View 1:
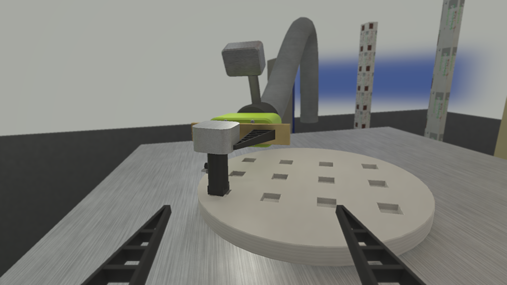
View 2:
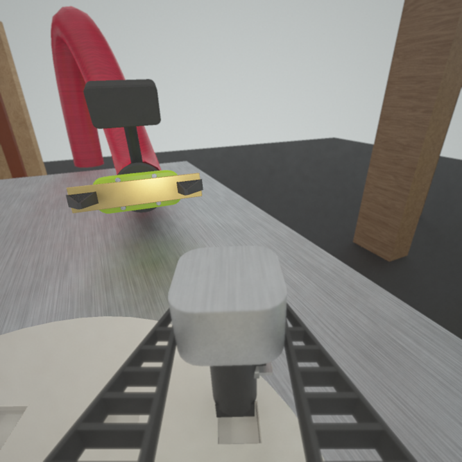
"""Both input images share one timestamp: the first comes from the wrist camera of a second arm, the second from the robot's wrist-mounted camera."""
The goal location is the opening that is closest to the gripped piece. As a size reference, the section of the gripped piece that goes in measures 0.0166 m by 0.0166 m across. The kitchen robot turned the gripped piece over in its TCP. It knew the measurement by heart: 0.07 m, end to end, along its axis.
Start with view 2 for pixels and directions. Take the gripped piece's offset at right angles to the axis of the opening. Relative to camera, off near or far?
Far
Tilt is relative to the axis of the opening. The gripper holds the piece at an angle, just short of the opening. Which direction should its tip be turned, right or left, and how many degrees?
Left, 3 degrees
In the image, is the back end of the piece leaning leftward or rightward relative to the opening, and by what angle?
Leftward, 3°
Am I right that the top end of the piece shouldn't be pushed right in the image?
No
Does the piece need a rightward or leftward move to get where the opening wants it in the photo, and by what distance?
Rightward, 1.5 mm
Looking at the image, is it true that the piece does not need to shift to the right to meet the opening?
No
